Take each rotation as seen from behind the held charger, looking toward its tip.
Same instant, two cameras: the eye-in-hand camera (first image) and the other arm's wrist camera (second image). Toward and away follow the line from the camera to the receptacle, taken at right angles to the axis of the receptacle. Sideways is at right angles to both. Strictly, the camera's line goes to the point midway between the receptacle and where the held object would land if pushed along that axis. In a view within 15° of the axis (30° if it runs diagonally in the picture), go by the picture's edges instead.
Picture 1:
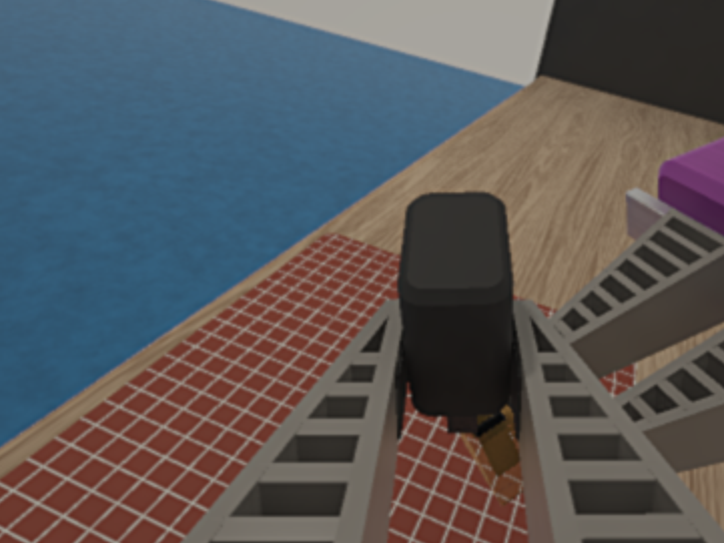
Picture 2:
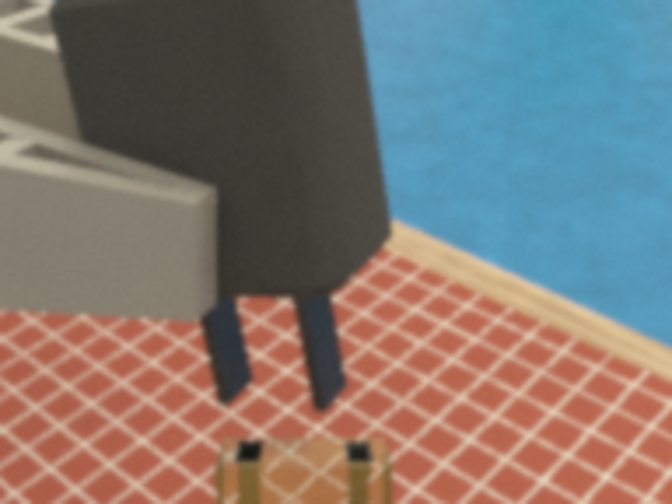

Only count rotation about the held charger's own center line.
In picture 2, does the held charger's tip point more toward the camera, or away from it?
away
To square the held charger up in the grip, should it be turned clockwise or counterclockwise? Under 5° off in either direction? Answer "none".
none
